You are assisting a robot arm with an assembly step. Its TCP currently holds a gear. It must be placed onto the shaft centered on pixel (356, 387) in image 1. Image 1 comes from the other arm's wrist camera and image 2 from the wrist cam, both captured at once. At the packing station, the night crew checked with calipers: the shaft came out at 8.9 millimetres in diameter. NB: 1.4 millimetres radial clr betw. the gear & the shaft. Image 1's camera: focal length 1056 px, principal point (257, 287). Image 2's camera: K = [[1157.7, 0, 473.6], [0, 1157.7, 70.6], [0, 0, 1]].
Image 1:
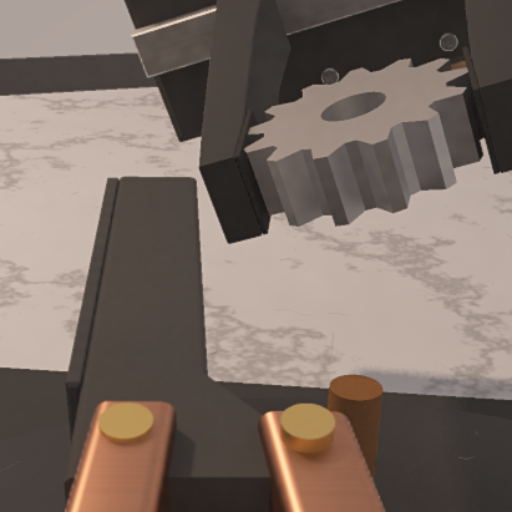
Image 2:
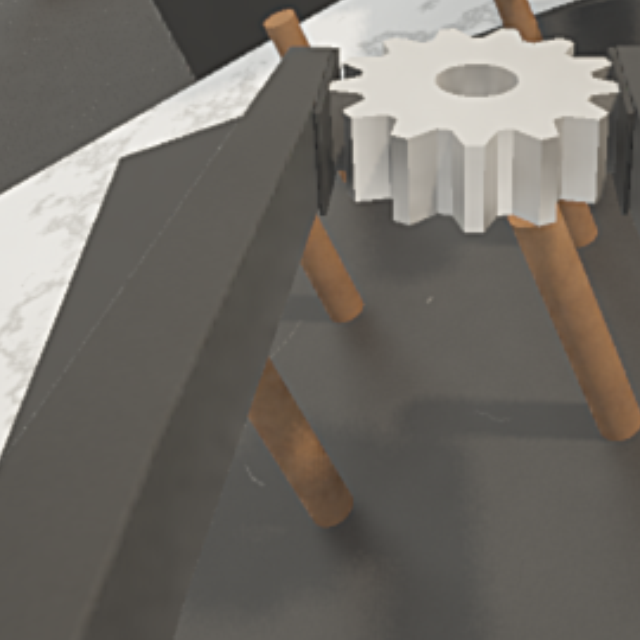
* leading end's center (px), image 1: (372, 170)
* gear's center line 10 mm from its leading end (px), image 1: (356, 118)
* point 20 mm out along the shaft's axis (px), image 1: (364, 275)
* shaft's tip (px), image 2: (532, 210)
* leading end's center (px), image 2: (476, 159)
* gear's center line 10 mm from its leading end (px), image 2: (476, 94)
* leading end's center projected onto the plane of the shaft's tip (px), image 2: (541, 309)
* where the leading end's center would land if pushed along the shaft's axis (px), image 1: (360, 322)

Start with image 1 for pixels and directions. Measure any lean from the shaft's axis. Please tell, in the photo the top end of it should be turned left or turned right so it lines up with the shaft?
right

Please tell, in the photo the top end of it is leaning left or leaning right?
left

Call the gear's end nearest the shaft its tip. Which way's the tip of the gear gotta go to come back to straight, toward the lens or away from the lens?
Toward

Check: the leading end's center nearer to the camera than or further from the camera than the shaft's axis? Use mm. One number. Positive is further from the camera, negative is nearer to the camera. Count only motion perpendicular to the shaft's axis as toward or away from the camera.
26

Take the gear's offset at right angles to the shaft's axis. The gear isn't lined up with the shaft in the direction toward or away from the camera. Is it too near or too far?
Too far

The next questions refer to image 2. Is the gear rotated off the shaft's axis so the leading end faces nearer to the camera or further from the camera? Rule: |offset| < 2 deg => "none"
nearer
